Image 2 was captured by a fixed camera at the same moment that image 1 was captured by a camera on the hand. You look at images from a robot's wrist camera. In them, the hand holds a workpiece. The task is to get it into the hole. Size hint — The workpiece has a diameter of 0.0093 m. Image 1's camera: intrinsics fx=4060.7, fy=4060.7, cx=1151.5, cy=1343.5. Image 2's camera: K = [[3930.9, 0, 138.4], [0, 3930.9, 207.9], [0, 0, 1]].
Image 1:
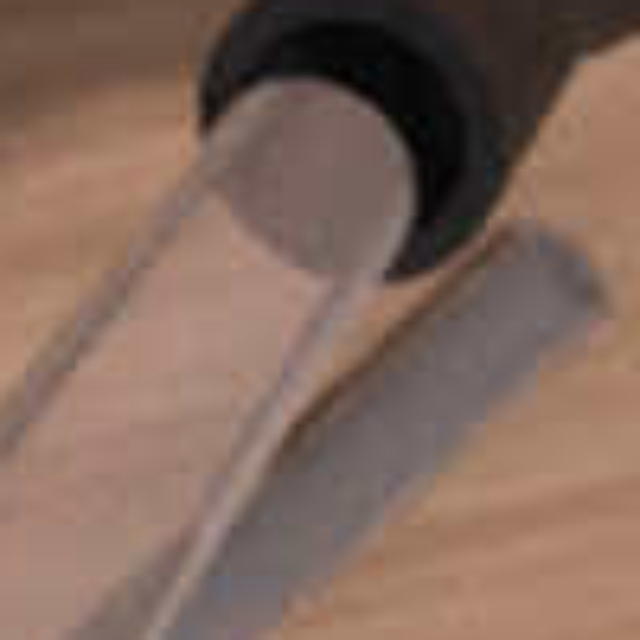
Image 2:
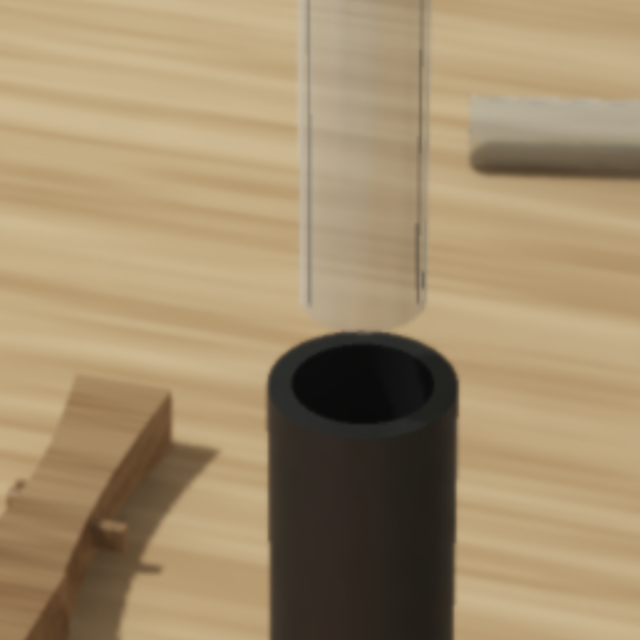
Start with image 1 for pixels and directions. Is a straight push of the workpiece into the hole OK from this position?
Yes. It's lined up and straight, so slide it straight in.
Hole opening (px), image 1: [351, 134]
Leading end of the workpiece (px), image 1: [310, 183]
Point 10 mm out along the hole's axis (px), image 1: [302, 204]
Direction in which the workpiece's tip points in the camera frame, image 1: [0.05, -0.56, 0.83]
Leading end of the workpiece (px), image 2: [363, 298]
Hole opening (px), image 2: [362, 383]
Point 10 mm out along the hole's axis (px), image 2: [363, 270]
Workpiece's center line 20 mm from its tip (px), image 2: [364, 61]
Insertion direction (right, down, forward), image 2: [0.03, 0.85, 0.53]
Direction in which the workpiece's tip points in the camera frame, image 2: [0.02, 0.85, 0.52]
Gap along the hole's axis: 7.7 mm
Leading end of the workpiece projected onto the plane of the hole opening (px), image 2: [362, 385]
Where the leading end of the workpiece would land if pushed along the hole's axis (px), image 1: [348, 130]

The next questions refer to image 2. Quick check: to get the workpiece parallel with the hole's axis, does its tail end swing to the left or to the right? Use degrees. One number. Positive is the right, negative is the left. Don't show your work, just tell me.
0

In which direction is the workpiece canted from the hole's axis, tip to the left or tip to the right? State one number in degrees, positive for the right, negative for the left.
0
